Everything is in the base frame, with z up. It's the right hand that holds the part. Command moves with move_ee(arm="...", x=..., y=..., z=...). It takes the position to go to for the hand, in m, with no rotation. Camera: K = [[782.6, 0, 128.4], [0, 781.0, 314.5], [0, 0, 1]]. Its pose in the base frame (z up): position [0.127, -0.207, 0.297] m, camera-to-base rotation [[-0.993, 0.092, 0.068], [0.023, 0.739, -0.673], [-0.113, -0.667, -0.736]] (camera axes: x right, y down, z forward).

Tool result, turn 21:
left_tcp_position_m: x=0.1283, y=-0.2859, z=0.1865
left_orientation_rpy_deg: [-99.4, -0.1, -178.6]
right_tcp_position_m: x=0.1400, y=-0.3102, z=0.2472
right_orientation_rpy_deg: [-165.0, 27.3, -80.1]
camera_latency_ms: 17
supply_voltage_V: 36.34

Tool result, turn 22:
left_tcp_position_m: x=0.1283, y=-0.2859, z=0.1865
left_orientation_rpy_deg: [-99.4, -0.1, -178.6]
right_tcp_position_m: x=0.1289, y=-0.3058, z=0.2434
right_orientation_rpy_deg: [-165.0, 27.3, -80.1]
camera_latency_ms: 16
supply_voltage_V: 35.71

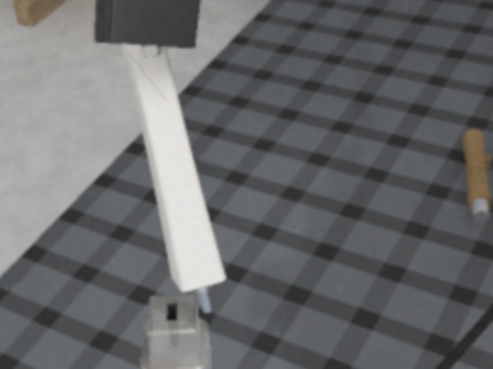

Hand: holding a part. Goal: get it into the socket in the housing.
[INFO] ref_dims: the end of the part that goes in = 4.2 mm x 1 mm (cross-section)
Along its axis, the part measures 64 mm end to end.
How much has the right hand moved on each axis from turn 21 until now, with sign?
x=-0.0111, y=0.0044, z=-0.0038

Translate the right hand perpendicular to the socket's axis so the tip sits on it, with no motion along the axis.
move_ee(arm="right", x=0.1340, y=-0.3090, z=0.2426)

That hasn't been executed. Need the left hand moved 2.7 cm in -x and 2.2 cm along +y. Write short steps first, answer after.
Now at x=0.1283, y=-0.2859, z=0.1865
Move by x=-0.0270, y=0.0220, z=0.0000
x: 0.1283 - 0.0270 = 0.1013
y: -0.2859 + 0.0220 = -0.2639
z: 0.1865 + 0.0000 = 0.1865
Answer: move_ee(arm="left", x=0.1013, y=-0.2639, z=0.1865)
